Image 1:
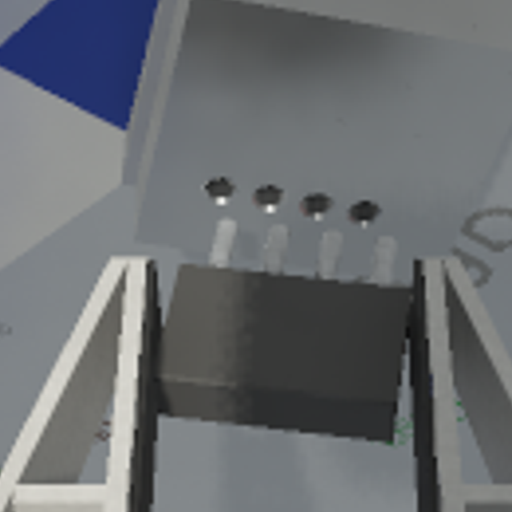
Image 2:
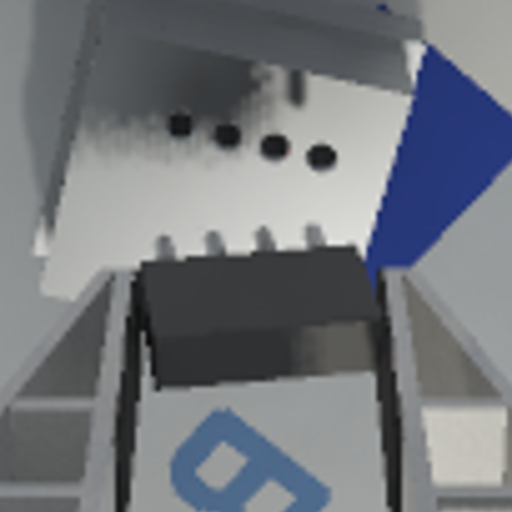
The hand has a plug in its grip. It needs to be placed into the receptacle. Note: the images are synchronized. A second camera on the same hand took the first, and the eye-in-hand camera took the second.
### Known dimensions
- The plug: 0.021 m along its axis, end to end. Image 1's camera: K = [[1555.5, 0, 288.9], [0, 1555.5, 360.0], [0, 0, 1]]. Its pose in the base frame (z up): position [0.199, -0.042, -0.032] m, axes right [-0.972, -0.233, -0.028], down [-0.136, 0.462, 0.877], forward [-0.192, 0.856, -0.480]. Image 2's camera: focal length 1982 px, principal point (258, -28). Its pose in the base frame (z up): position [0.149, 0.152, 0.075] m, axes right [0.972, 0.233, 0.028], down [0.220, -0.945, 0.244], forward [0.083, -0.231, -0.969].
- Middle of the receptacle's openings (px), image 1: (293, 202)
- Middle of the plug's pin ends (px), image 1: (306, 234)
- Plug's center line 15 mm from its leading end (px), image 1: (283, 356)
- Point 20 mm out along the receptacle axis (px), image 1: (296, 353)
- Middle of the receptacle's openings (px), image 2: (251, 142)
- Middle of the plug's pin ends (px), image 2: (238, 237)
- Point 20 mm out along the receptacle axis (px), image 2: (247, 244)
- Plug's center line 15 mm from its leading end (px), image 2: (259, 318)
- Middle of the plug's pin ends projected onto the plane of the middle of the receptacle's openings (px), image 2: (240, 188)
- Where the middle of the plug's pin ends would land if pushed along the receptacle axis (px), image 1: (304, 163)

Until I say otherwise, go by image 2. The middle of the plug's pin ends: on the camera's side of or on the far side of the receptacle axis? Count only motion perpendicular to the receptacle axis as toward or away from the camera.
Far side

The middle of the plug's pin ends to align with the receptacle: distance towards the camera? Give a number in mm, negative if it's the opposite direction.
5.5

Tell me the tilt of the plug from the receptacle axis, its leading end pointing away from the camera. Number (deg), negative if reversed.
1

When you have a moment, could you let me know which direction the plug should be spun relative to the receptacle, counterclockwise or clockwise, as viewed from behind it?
Clockwise

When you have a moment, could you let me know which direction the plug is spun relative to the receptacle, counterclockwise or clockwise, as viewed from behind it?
Counterclockwise

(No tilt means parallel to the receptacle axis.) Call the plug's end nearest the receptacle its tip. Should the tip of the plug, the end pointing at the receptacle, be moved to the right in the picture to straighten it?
Yes
